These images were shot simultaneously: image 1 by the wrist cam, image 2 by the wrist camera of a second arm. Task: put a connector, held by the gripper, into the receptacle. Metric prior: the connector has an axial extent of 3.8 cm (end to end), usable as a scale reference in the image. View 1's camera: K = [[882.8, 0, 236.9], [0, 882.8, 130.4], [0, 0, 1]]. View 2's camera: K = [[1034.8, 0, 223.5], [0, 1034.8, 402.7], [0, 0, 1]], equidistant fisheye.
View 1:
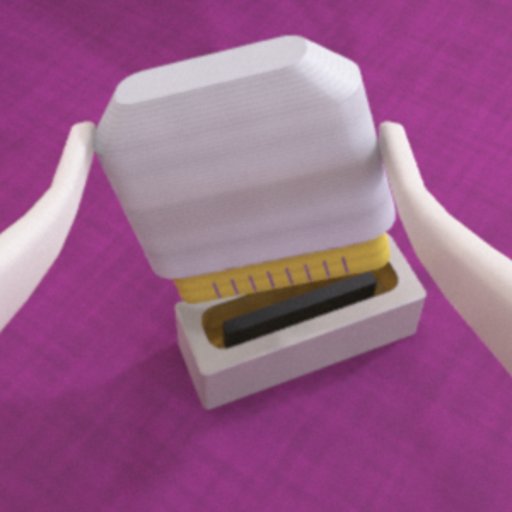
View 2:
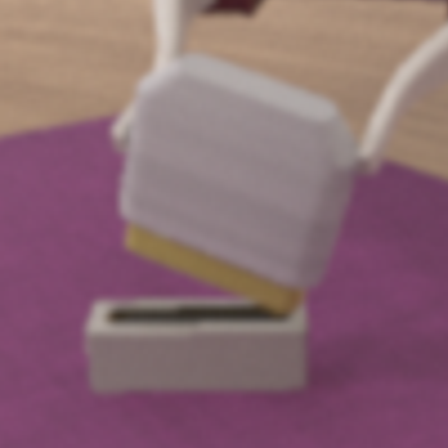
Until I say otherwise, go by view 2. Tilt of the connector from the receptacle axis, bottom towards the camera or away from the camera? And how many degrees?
17 degrees away
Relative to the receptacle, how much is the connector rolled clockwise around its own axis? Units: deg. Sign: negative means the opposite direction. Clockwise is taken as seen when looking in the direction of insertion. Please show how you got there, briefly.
Across its bottom, its midline runs from (130, 237) to (300, 307)
Matched to the receptacle, that would run from (120, 256) to (305, 286)
So it's rolled about 22° clockwise
Answer: 22
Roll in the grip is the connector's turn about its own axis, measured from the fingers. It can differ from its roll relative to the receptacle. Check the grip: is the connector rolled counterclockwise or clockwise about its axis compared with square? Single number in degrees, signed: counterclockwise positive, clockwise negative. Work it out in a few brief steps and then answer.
Across its bottom, its midline runs from (130, 237) to (300, 307)
Square in the fingers, that would run from (129, 238) to (301, 305)
So it's rolled about 2° clockwise
Answer: -2
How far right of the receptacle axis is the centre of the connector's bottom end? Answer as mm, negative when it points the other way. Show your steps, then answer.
Bottom at (214, 271), receptacle at (197, 314)
Gap along the axis ≈ 8.8 mm
Pushed straight in, it lands at (215, 316)
Its miss has a component of 17.1 px right
Scale that way ≈ 5.53 px/mm
Offset = 17.1 / 5.53 = 3.1 mm
Answer: 3.1
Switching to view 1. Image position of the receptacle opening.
(301, 298)
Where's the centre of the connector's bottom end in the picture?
(283, 269)
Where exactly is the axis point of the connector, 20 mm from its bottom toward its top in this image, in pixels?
(247, 172)
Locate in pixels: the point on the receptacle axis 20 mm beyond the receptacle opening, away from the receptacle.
(308, 224)
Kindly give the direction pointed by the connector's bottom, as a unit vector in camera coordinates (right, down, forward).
[0.29, 0.78, 0.55]
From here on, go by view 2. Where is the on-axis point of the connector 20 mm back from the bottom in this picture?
(234, 178)
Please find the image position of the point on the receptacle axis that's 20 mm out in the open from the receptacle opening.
(194, 209)
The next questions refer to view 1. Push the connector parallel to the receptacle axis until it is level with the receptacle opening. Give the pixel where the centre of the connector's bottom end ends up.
(281, 300)
